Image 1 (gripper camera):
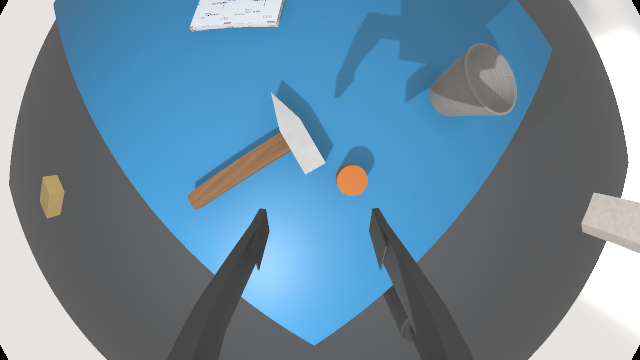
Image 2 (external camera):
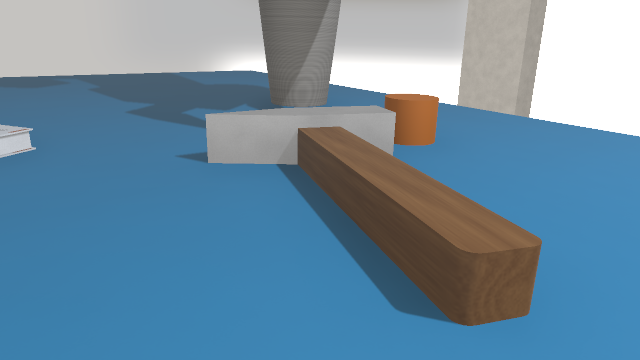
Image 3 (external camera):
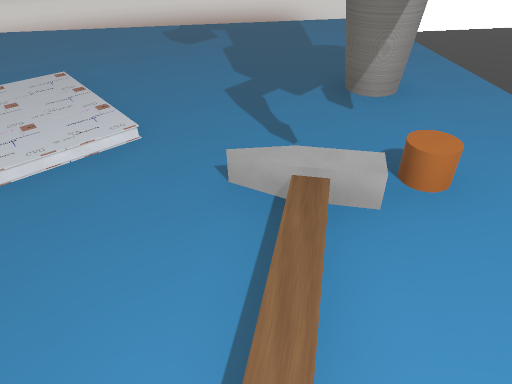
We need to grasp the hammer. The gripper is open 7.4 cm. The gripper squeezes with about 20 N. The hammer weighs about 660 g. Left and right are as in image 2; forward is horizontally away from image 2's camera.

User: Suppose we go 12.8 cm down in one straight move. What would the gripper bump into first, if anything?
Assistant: The cylinder
